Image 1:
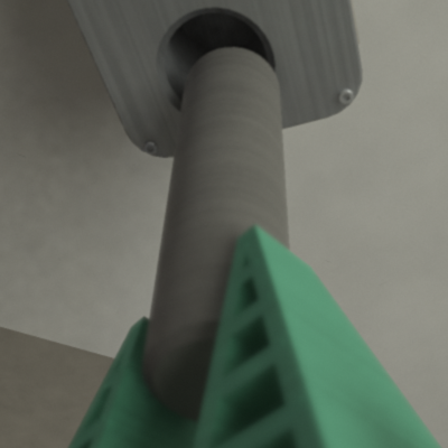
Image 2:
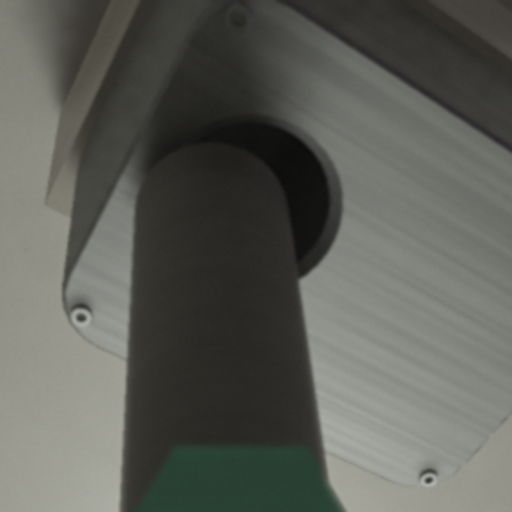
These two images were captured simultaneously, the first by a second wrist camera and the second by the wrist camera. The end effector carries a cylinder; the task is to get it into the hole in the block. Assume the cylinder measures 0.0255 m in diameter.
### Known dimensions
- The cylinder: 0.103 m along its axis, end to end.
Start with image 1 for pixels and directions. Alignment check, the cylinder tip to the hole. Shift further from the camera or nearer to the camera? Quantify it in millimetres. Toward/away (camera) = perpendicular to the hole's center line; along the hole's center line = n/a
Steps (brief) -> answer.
Image 1: leading end at [232, 91], hole at [215, 69]
Image 2: leading end at [211, 214], hole at [250, 210]
Let g be the gap along the axis, d the offset away from image 1's camera, and s the offset to the right in image 1
s ≈ 4.7 mm
In image 1 it looks 5.1 mm out along the axis: 0.41 g + 0.91 d - 0.03 s = 5.1
In image 2 it looks 0.0 mm out along the axis: 0.45 g - 0.75 d + 0.49 s = 0.0
Solving: g = 2.6 mm, d = 4.6 mm
So: 4.6 mm nearer

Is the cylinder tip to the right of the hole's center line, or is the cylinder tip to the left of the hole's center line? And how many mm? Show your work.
Leading end at [232, 91], hole at [215, 69]
Gap along the axis ≈ 2.4 mm
Pushed straight in, it lands at [232, 87]
Its miss has a component of 17.7 px to the right
Scale that way ≈ 3.74 px/mm
Offset = 17.7 / 3.74 = 4.7 mm
So: 4.7 mm right
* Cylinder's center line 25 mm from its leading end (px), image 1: [230, 139]
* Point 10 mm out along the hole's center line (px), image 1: [214, 86]
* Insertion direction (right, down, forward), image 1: [0.02, -0.71, 0.70]
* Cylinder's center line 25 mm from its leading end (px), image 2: [215, 293]
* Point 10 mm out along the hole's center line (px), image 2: [253, 239]
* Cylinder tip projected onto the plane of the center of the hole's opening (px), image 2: [211, 207]
